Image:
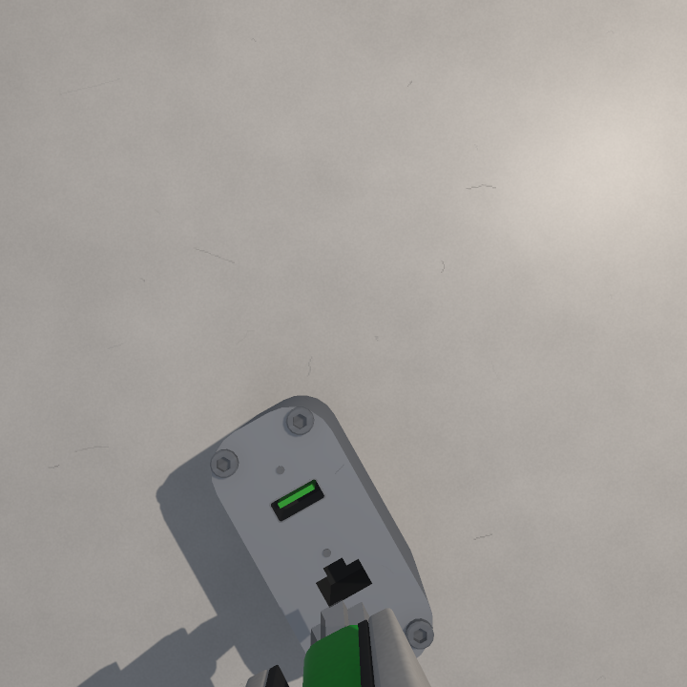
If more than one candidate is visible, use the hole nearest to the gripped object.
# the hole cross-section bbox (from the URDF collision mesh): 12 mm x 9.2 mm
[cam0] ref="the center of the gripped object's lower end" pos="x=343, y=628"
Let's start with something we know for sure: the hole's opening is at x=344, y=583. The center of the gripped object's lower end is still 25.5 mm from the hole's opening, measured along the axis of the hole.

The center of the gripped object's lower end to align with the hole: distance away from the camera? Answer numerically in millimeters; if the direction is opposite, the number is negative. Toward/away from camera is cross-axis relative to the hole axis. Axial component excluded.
0
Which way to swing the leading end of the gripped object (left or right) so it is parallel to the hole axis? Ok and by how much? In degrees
2° right
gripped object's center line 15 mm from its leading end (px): x=346, y=664
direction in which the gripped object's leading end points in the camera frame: [-0.03, 0.01, 1.00]
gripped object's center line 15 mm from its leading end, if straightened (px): x=343, y=665
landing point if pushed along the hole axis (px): x=343, y=583
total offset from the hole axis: 0 mm
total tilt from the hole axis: 2°
